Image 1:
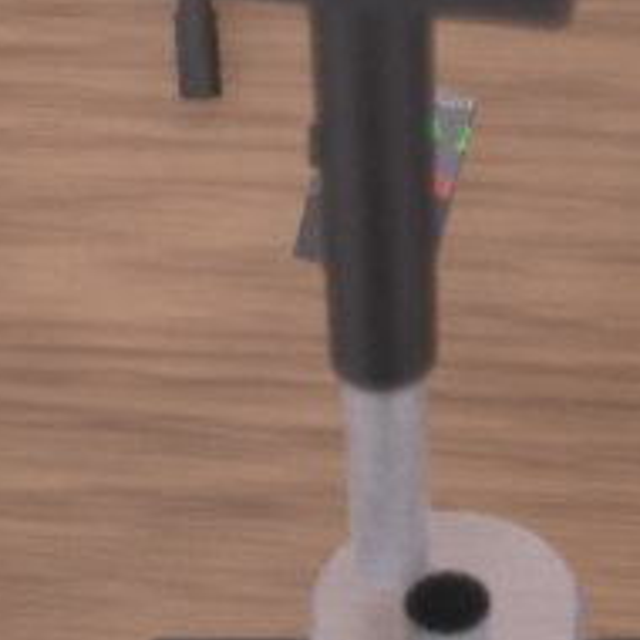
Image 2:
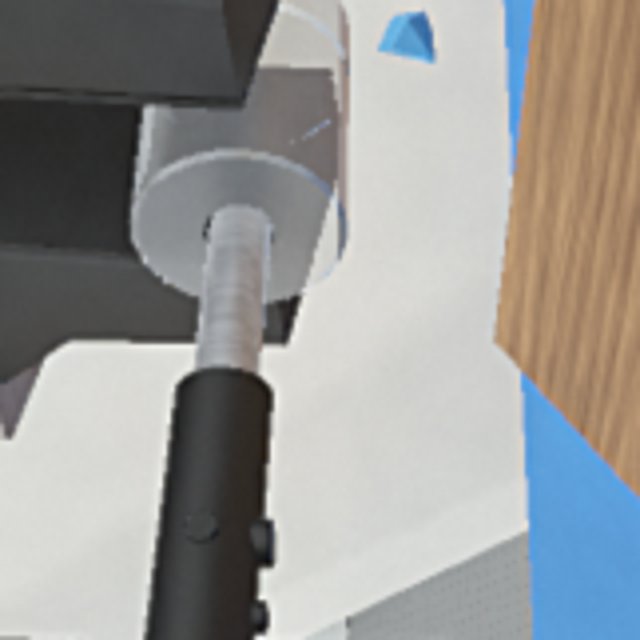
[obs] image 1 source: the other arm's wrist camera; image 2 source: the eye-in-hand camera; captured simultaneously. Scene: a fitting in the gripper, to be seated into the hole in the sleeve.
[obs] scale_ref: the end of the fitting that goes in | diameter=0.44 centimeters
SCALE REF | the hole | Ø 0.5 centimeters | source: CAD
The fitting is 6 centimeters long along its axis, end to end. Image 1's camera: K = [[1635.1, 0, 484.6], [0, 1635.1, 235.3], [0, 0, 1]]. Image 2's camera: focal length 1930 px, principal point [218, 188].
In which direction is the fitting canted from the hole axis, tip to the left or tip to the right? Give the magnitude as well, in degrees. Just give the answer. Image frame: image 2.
right, 1 deg
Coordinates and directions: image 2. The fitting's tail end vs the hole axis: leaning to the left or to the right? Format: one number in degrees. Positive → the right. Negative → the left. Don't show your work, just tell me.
-1
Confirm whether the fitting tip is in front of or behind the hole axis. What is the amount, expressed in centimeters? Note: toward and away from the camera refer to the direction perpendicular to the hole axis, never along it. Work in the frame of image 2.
in front, 0.33 cm
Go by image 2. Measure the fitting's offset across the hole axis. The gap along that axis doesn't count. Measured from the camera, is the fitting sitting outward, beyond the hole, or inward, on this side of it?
Inward
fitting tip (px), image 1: [391, 562]
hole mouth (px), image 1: [447, 602]
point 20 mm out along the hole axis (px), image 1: [446, 327]
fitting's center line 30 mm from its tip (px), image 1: [375, 116]
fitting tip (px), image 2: [240, 226]
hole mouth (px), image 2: [238, 233]
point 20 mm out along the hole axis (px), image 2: [224, 449]
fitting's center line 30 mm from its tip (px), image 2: [205, 578]
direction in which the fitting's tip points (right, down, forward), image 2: [0.08, -0.70, 0.71]
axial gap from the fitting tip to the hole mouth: 0.25 cm
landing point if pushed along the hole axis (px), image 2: [242, 201]
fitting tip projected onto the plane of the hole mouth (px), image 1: [392, 592]
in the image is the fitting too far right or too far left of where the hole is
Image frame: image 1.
too far left
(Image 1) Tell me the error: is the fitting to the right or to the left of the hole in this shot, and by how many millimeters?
To the left, 3.2 millimeters
